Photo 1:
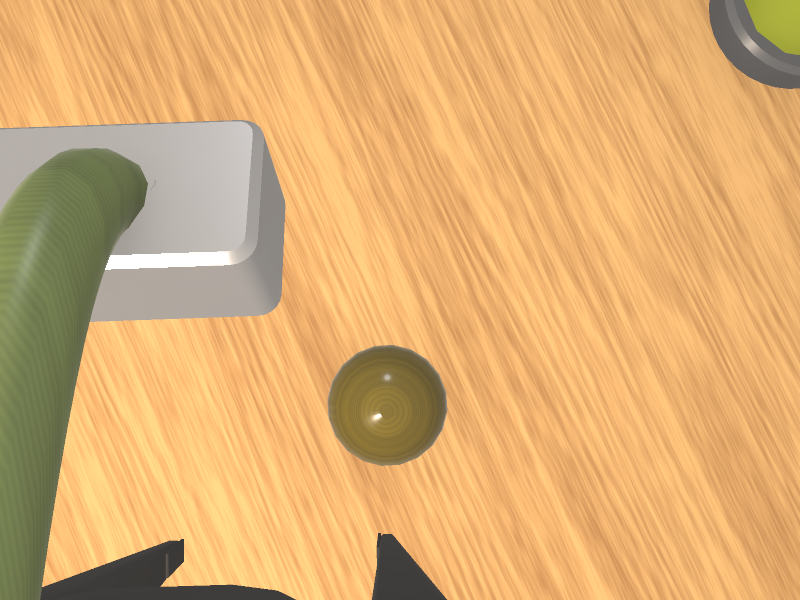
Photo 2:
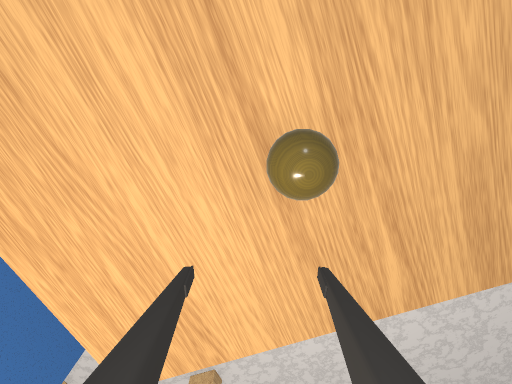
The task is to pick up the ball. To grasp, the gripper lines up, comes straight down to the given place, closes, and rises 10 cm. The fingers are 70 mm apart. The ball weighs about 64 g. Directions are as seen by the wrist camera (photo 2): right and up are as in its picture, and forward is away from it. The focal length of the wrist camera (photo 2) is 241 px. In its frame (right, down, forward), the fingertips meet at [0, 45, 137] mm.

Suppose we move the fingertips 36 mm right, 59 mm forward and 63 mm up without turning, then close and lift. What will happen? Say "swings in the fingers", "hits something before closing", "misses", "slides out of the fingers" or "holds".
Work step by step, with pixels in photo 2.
Open fingertips: [256, 169] and [343, 169]
Their height above the table: 36 mm
Way in: clear.
The fingers overlap it by 23 mm from their tips.
Width at the pads: 56 mm
Once gripped, the pads press on it about 10° from head-on.
Weight: about 64 g
Center of mass: [301, 165], 2 mm horizontally from the middle of where it's gripped
The pads can hold that.
Answer: holds

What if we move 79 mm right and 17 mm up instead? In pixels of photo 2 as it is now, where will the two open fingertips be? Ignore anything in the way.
[333, 240] and [456, 241]

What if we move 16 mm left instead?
[166, 271] and [290, 271]

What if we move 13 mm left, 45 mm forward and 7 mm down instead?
[192, 260] and [284, 261]

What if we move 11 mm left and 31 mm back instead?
[150, 294] and [310, 295]

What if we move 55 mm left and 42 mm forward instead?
[134, 252] and [228, 253]

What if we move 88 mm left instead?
[38, 271] and [162, 271]

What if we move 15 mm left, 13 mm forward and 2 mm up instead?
[175, 261] and [288, 261]

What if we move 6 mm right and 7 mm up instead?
[204, 259] and [327, 260]
